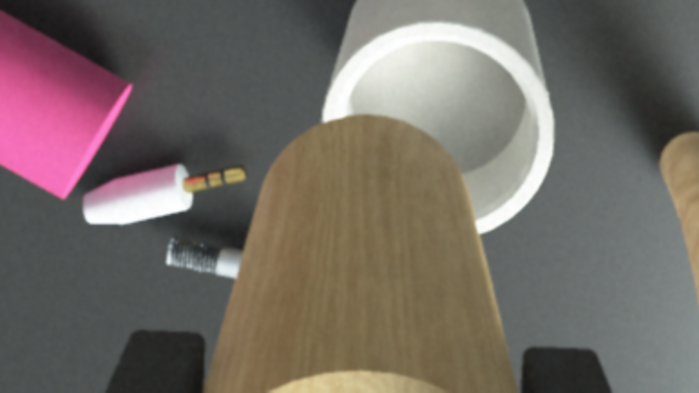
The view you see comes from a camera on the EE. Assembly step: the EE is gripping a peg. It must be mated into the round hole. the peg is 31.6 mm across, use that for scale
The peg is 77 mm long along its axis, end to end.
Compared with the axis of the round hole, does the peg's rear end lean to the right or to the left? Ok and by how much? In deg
3 degrees right
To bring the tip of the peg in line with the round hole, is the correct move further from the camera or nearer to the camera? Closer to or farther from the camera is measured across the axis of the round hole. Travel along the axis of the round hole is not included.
nearer
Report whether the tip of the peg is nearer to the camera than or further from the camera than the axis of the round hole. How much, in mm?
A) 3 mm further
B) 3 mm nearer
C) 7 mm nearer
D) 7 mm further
A
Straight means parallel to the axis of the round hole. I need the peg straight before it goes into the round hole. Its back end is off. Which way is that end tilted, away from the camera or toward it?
Toward the camera.
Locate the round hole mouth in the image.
[436, 133]
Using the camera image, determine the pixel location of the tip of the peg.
[364, 219]
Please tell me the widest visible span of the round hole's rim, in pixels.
191
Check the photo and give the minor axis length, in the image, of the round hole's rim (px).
179
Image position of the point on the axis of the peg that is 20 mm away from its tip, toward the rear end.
[363, 274]
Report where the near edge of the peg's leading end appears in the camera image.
[374, 114]
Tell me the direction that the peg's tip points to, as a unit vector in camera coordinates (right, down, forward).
[-0.01, -0.09, 1.00]
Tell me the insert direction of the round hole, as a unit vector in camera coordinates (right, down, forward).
[0.06, -0.19, 0.98]
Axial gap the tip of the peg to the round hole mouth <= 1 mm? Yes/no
no
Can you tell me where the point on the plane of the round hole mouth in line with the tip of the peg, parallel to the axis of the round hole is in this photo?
[377, 141]
